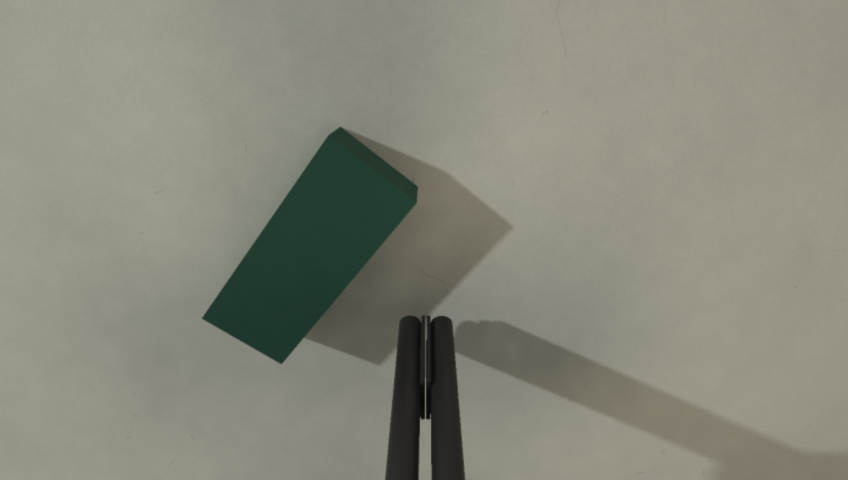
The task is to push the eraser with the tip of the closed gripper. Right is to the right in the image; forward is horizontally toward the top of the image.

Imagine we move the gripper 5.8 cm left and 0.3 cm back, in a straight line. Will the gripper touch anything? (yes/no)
yes
